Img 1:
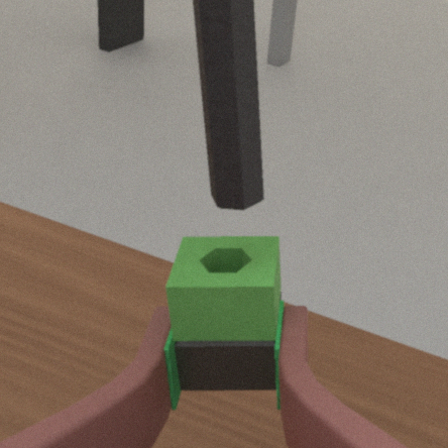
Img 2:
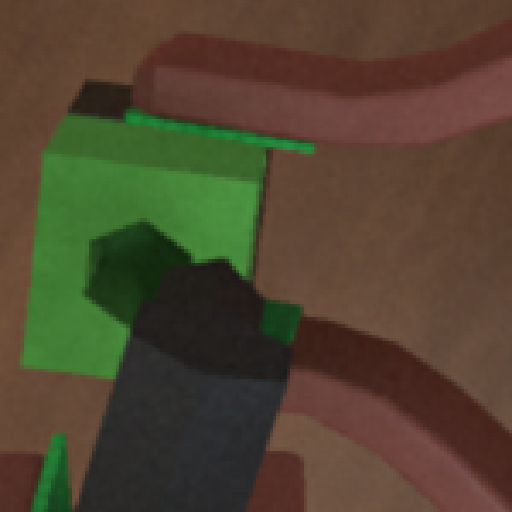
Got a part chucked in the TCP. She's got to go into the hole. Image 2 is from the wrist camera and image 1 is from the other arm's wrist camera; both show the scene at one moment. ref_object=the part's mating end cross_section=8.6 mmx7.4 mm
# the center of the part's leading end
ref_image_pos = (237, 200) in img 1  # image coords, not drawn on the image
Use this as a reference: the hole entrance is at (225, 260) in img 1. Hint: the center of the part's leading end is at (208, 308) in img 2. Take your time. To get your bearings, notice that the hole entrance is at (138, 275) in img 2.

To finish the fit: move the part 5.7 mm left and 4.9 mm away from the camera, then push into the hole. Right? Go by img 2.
Not yet. Twist the part 10° counterclockwise, as seen from its tail end. Then make that move, and push it straight in.
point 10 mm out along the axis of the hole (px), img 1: (221, 209)
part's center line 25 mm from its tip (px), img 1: (225, 39)
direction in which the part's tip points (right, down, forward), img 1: [-0.01, 0.86, 0.51]
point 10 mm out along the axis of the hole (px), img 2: (121, 319)
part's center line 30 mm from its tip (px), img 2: (160, 478)
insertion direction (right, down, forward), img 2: [-0.01, -0.32, 0.95]
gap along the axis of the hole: 15.2 mm
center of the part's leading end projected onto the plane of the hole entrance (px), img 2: (227, 242)
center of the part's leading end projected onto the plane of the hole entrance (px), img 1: (243, 280)

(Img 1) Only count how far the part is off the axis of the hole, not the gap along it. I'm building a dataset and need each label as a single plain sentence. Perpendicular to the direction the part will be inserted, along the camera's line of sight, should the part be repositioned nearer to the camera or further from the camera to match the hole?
It should be repositioned further from the camera.
